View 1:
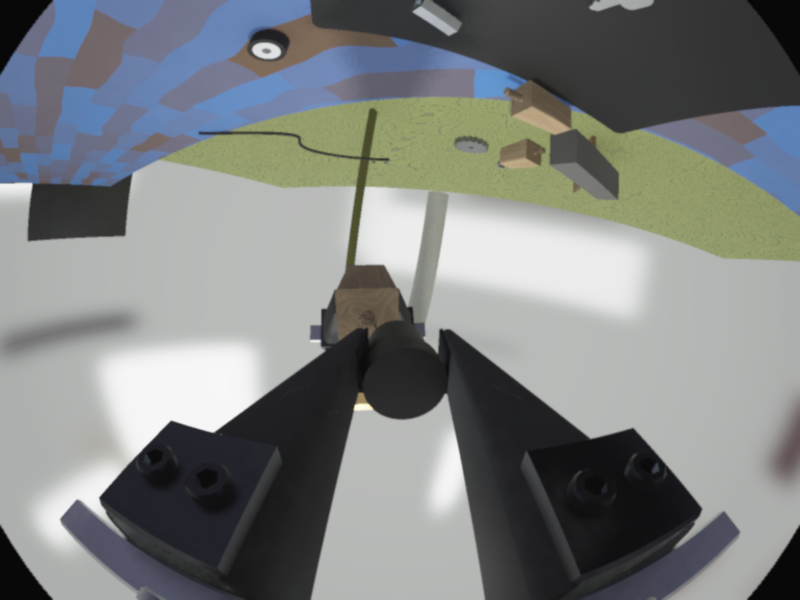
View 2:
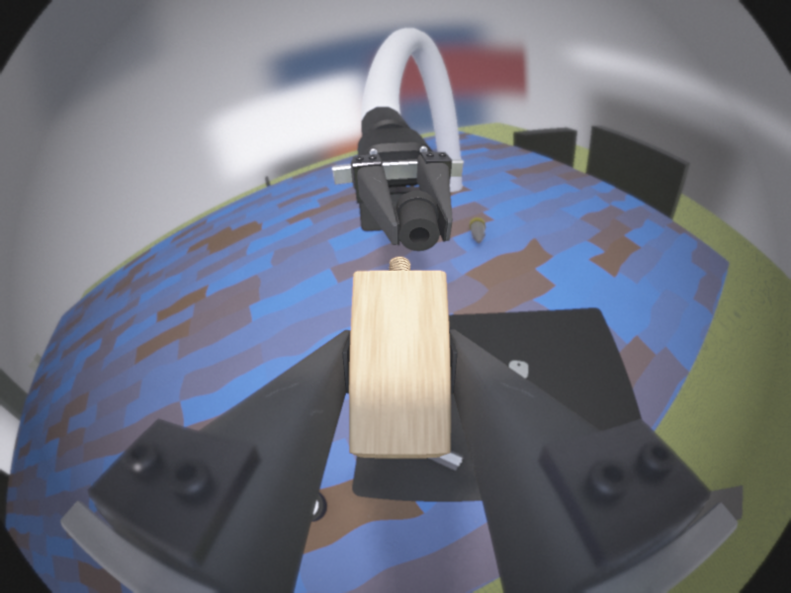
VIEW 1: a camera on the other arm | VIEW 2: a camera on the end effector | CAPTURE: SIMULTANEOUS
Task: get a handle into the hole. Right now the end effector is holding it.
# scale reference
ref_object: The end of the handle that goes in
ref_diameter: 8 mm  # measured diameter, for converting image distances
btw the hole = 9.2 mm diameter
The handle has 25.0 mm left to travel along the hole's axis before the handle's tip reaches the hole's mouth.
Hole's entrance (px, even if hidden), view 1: (396, 346)
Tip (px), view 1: (368, 334)
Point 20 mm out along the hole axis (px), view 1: (391, 325)
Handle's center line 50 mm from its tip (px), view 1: (366, 292)
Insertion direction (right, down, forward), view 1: [0.11, 0.26, -0.96]
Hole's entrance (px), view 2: (419, 235)
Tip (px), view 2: (399, 263)
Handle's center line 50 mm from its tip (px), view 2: (399, 398)
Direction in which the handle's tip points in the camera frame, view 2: [0.01, -0.82, 0.58]
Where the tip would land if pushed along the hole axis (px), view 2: (399, 225)
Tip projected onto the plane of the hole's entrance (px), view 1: (368, 362)
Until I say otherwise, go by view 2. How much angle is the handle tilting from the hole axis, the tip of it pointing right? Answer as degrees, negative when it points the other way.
1
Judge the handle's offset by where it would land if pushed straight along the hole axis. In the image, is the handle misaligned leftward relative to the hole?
Yes
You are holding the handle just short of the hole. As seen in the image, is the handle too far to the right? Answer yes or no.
No
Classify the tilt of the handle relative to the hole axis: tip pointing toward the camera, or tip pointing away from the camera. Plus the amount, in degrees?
Toward, 6 deg
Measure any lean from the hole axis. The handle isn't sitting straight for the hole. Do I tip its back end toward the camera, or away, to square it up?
Toward
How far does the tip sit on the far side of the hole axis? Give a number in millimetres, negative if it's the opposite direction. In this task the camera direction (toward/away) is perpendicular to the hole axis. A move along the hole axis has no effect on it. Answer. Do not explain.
-6
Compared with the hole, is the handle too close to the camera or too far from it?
Too close
